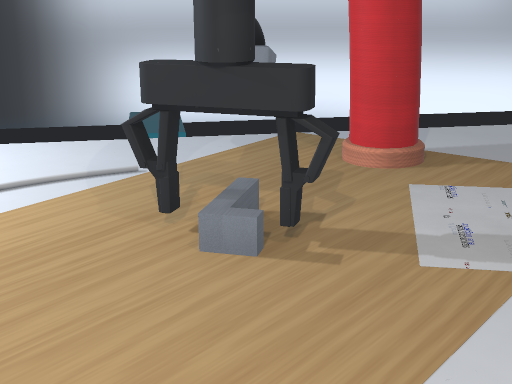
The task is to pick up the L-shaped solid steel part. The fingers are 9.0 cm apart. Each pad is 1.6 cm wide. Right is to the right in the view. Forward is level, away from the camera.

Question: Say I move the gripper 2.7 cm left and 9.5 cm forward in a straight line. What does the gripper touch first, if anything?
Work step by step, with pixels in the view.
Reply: Path of the gripper's tip: [227, 216] to [202, 183]
Height above the table: 1.4 cm to 1.4 cm
After 6.9 cm, a finger hits the L-shaped solid steel part at [254, 182].
Answer: The L-shaped solid steel part
